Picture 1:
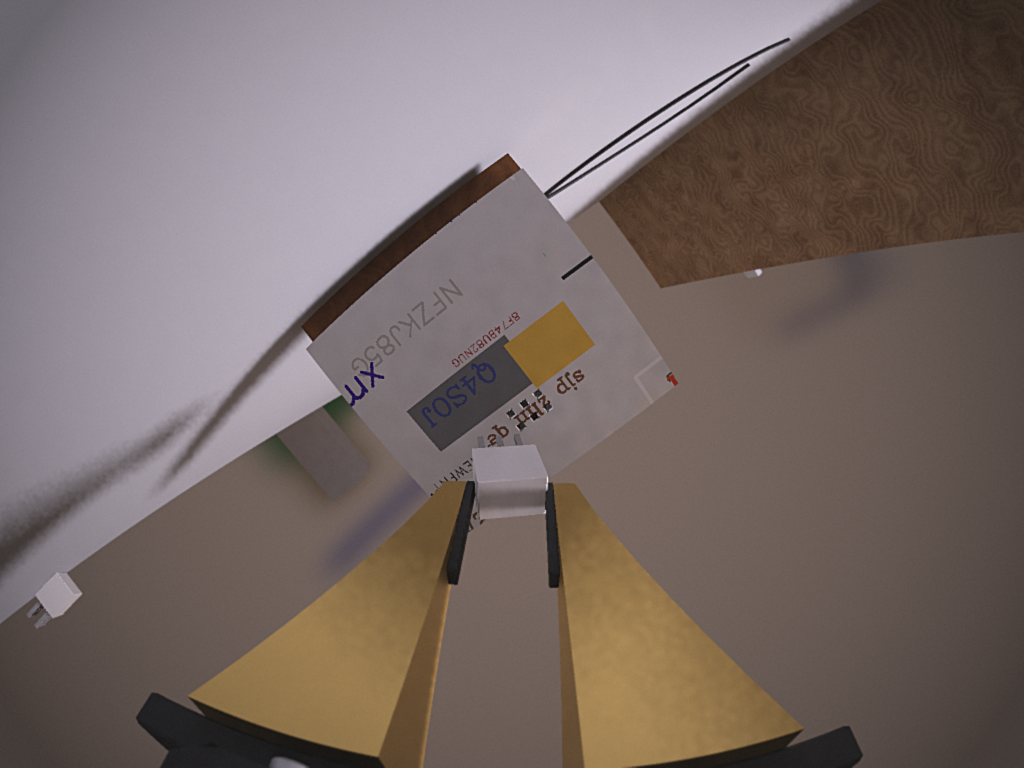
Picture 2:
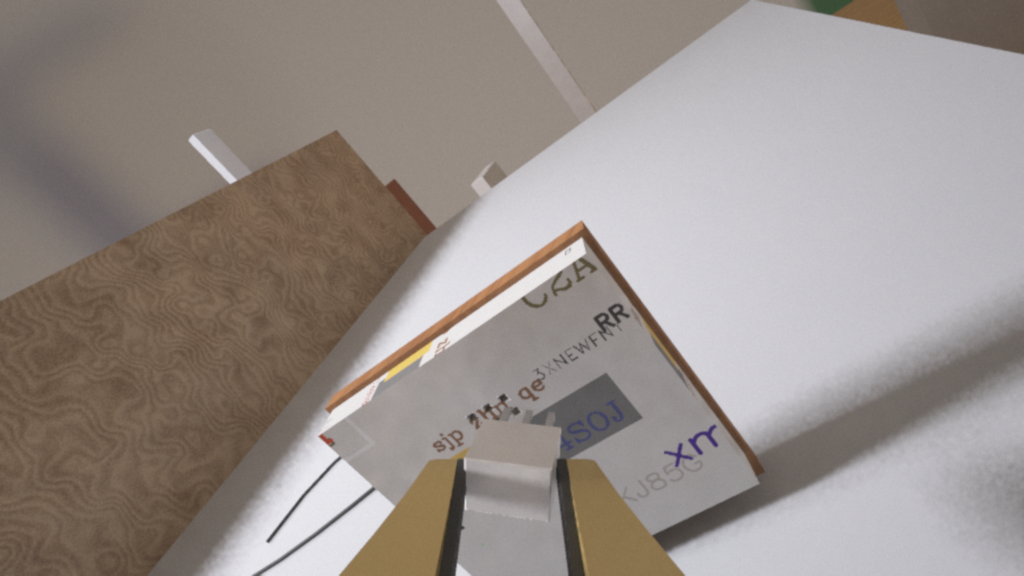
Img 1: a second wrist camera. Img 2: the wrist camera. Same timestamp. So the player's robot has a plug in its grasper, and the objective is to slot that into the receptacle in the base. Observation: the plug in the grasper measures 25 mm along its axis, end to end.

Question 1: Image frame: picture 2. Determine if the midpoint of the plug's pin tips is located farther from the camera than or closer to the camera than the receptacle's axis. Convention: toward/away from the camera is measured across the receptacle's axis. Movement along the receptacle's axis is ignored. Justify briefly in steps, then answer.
Picture 2: tip at (529,423), receptacle at (493,415)
Picture 1: tip at (498,445), receptacle at (529,410)
Let g be the gap along the axis, d the offset away from picture 2's camera, and s the offset to the right in picture 2
s ≈ 8.7 mm
In picture 2 it looks 0.8 mm out along the axis: 0.61 g + 0.79 d - 0.04 s = 0.8
In picture 1 it looks 8.2 mm out along the axis: 0.29 g - 0.93 d - 0.23 s = 8.2
Solving: g = 11.5 mm, d = -7.4 mm
=> closer
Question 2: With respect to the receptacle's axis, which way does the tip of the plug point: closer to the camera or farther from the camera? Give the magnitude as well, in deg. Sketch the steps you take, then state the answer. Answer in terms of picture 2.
If it were straight, the plug would be seen about 38° from end-on
It's seen about 30° from end-on
Its rear end leans 38 - 30 = 8° closer to the camera, so its tip points farther from the camera
=> 8° farther
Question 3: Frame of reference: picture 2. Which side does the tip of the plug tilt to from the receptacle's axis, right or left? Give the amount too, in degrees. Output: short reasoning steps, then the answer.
Tip at (529,423)
20 mm back along its center line: (512,474)
If it were straight, that would be at (527,488)
The difference has a component of 16.5 px left
At about 5.17 px/mm, that's 16.5 / 5.17 = 3.2 mm
Its rear end leans asin(3.2 / 20) = 9° that way, so its tip points right
=> 9° right
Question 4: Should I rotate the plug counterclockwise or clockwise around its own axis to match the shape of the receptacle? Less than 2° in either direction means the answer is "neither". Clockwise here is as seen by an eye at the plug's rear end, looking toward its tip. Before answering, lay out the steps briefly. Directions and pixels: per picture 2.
Across its tip, its midline runs from (504,420) to (554,425)
Matched to the receptacle, that would run from (509,434) to (550,411)
So it's rolled about 38° clockwise
=> counterclockwise
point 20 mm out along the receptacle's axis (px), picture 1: (533,432)
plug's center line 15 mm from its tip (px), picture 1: (506,474)
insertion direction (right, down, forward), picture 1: [0.00, -0.23, 0.97]
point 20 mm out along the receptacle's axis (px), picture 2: (486,471)
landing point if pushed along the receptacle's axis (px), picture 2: (530,393)
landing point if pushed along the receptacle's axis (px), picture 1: (499,432)
